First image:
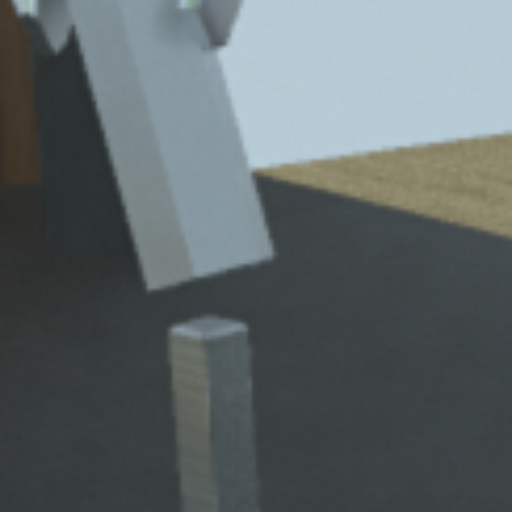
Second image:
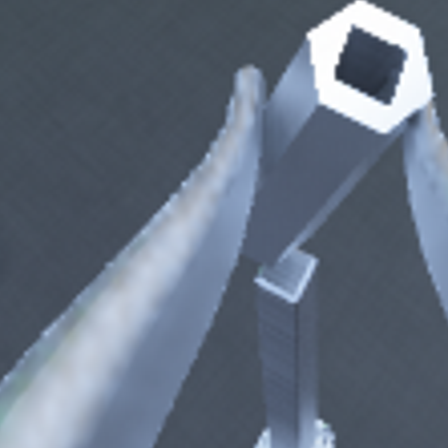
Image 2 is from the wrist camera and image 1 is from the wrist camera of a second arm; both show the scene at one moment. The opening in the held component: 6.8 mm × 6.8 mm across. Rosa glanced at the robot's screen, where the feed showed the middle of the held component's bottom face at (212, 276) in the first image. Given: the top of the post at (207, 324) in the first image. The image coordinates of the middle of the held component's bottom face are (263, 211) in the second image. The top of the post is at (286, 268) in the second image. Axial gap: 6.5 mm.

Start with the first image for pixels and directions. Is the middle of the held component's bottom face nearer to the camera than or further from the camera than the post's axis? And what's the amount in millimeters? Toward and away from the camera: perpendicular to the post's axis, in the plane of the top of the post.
5.4 mm nearer

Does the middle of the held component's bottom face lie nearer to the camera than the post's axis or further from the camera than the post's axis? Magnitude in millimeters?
5.4 mm nearer

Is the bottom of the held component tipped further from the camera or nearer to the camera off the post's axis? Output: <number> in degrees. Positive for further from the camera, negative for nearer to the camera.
-13
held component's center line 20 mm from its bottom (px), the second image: (302, 157)
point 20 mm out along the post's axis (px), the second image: (283, 196)

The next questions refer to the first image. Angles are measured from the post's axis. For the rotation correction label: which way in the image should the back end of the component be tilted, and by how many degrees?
Right, 12°

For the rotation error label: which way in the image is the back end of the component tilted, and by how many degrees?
Left, 12°
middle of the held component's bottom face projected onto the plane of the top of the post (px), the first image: (217, 336)

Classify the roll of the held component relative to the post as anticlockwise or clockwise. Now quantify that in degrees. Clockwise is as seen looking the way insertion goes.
8 degrees anticlockwise

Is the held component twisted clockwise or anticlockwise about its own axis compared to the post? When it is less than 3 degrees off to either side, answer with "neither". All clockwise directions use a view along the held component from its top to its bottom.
anticlockwise
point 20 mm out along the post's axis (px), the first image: (194, 141)
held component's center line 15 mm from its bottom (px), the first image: (174, 138)
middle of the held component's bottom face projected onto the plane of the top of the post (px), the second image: (264, 233)
